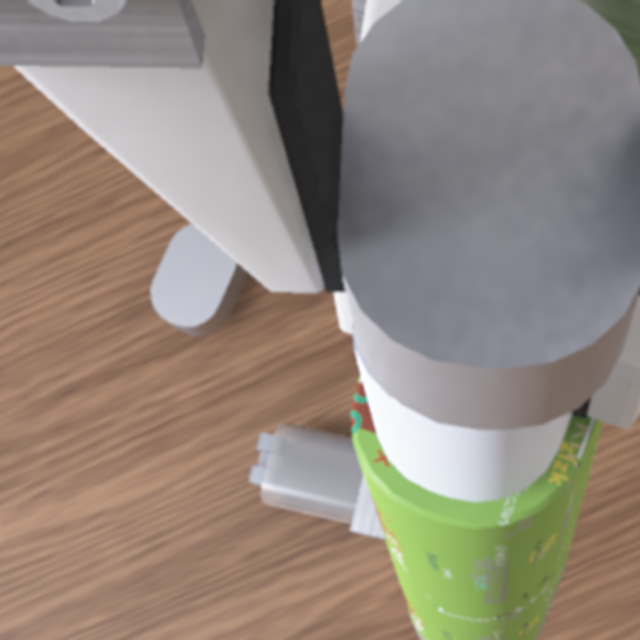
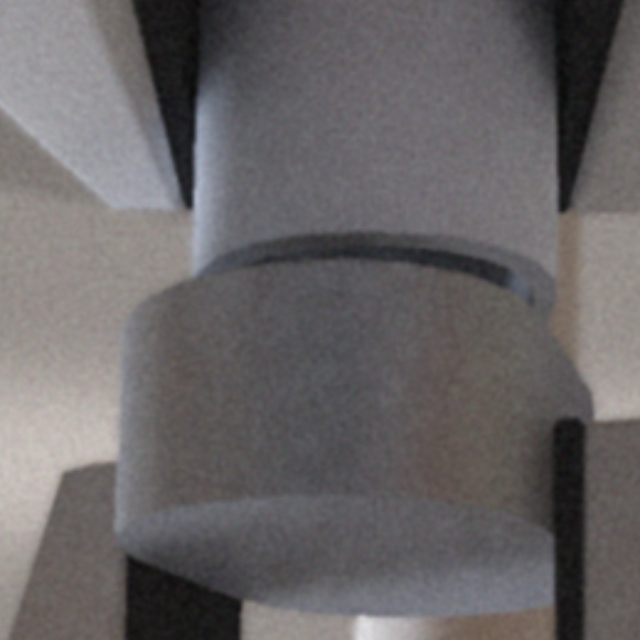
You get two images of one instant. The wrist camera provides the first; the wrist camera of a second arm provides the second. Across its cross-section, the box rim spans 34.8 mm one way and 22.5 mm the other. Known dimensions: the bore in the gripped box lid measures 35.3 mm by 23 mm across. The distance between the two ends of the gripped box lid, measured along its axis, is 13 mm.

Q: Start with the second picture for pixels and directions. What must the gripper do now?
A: Swing the gripped box lid's tail end 2 degrees to the far side, pivoting on its leading end. Twist it 20 degrees clockwise, as seen from its tail end. Then slide it straight on.

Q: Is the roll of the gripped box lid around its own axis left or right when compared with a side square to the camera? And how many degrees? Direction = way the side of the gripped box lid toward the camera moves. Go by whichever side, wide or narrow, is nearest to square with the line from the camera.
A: 20 degrees left

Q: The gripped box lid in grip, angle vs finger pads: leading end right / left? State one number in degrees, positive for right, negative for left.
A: -1
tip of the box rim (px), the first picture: (491, 261)
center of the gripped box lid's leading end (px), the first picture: (491, 247)
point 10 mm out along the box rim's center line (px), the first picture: (491, 206)
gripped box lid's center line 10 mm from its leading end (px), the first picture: (493, 185)
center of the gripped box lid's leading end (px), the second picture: (375, 373)
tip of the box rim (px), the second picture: (375, 333)
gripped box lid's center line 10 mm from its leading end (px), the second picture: (374, 521)
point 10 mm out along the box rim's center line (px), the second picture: (374, 481)
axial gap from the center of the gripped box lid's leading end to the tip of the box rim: 2.7 mm
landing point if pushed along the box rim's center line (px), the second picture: (375, 333)
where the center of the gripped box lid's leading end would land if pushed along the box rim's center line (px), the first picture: (491, 261)
